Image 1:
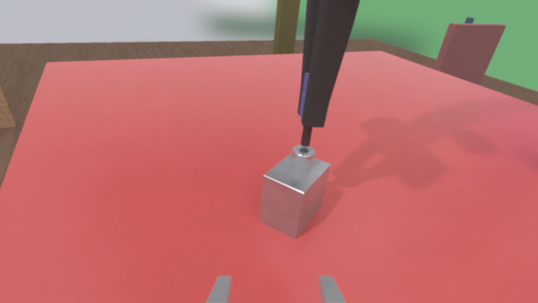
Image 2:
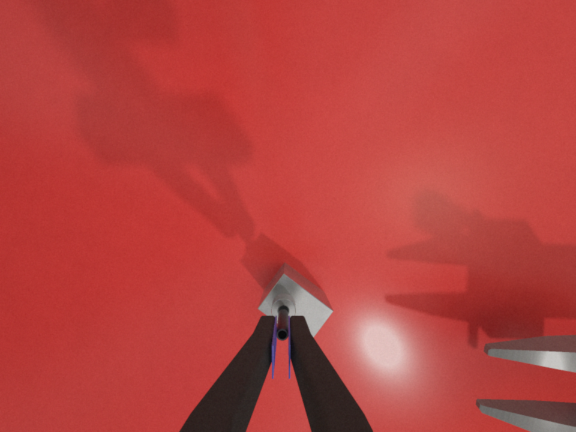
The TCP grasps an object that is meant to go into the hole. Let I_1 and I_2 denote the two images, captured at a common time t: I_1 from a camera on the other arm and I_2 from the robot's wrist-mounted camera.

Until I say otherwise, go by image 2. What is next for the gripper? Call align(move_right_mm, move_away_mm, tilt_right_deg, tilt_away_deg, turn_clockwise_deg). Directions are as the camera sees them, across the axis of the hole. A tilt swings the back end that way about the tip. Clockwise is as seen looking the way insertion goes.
align(0.0, 0.0, 0, 0, 0)
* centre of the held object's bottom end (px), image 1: [305, 144]
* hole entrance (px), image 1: [304, 150]
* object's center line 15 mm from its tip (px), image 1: [307, 128]
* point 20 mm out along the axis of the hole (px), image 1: [307, 128]
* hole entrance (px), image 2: [283, 311]
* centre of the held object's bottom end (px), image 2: [283, 314]
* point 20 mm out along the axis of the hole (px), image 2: [282, 323]
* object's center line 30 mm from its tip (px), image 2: [282, 334]
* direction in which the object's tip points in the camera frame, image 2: [0.00, 0.00, 1.00]
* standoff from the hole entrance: 5.6 mm
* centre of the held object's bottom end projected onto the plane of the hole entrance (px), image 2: [283, 311]
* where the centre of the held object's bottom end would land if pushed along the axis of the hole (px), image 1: [304, 150]
